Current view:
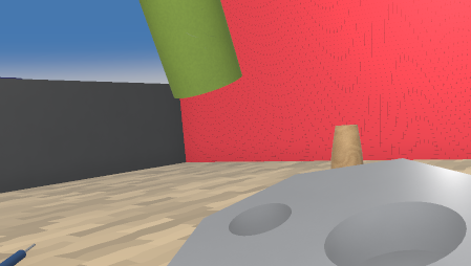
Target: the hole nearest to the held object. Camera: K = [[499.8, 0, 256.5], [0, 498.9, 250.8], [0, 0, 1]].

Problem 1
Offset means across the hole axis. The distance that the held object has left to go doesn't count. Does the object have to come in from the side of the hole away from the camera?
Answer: No
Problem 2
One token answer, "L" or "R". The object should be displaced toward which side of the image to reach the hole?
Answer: R
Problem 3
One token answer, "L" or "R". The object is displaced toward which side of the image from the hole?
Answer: L
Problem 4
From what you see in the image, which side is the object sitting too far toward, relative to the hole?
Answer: The left
